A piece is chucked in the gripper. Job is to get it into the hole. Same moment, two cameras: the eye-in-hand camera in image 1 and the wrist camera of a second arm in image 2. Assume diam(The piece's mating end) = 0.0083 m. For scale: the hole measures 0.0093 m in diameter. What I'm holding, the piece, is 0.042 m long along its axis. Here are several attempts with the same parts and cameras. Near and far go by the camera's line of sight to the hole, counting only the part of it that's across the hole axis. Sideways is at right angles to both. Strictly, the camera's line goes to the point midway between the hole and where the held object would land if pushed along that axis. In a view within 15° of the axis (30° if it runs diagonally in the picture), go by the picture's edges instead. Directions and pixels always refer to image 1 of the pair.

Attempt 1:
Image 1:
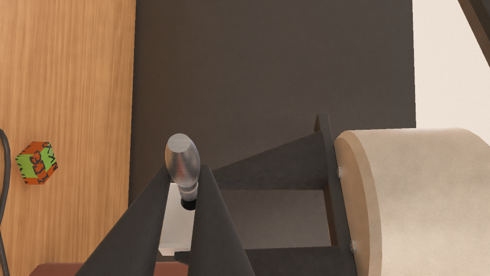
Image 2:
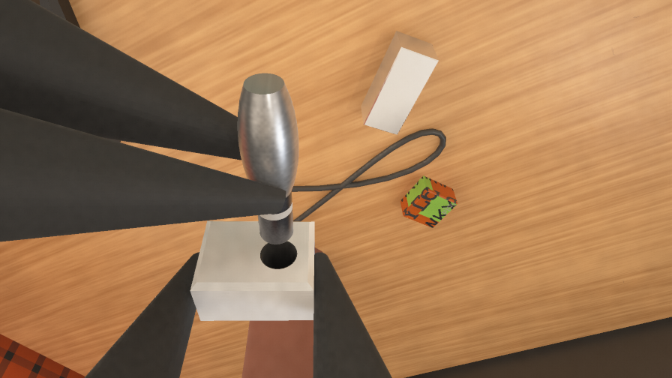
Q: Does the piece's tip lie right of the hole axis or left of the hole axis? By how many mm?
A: 0.0 mm
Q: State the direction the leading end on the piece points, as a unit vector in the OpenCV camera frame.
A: [-0.06, 0.53, 0.85]
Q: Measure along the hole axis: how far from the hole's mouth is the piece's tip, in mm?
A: 8.9 mm

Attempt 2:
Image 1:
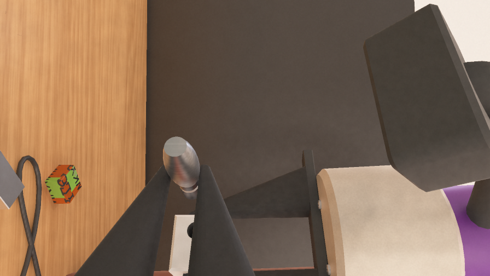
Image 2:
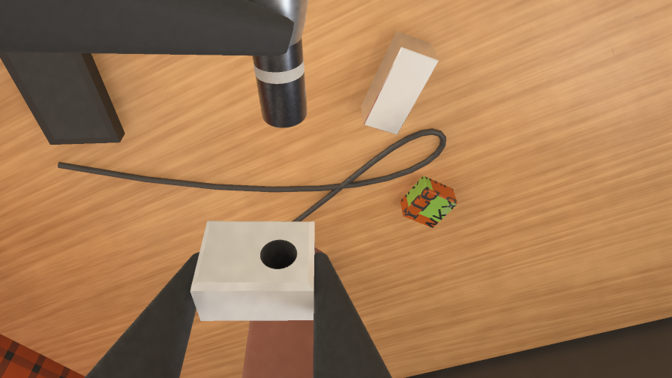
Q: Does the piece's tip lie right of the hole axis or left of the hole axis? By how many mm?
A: right, 5.0 mm
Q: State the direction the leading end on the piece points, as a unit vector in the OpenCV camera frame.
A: [-0.01, 0.48, 0.88]
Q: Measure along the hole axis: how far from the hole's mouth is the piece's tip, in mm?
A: 46.4 mm

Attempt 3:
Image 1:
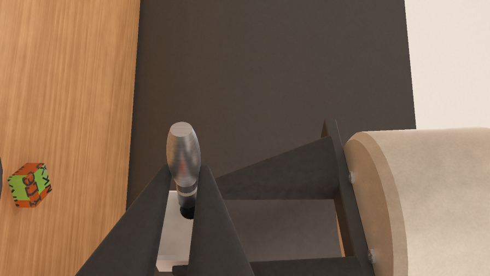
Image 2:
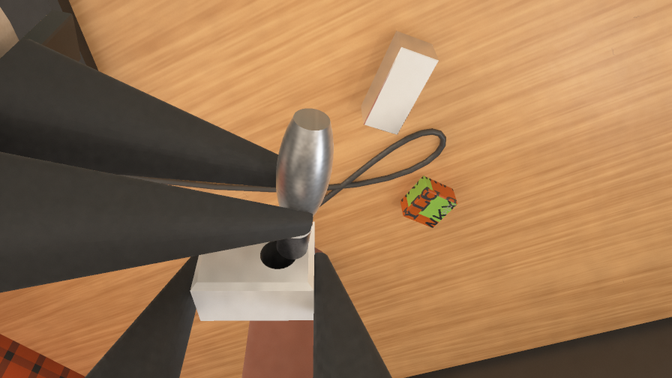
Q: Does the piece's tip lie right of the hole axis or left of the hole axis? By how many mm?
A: left, 0.9 mm
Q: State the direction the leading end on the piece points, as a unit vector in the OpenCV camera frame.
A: [-0.07, 0.71, 0.70]
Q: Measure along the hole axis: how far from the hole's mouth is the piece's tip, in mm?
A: 0.7 mm

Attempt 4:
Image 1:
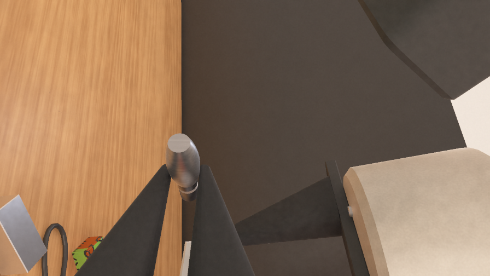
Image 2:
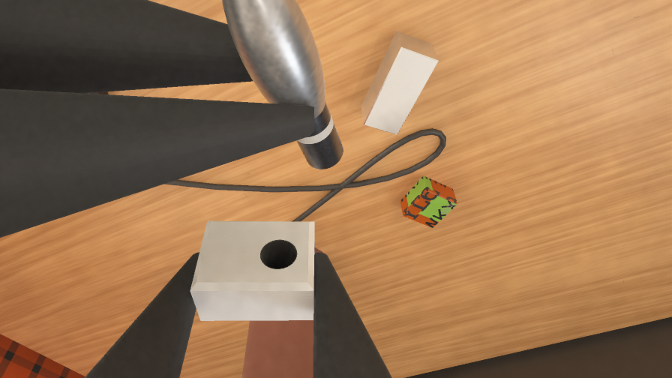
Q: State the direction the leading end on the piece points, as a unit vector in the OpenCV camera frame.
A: [-0.06, 0.53, 0.85]
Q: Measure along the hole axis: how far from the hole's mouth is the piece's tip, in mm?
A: 32.8 mm

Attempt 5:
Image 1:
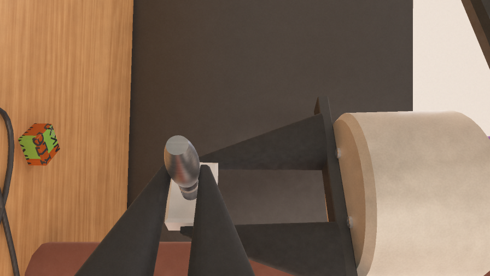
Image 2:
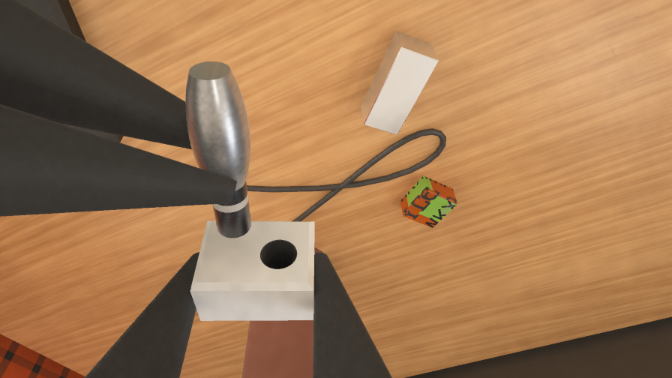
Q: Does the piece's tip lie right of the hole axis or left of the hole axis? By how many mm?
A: left, 3.2 mm
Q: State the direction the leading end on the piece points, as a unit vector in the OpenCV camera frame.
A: [-0.04, 0.50, 0.86]
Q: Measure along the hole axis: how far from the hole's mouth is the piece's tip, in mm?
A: 9.9 mm
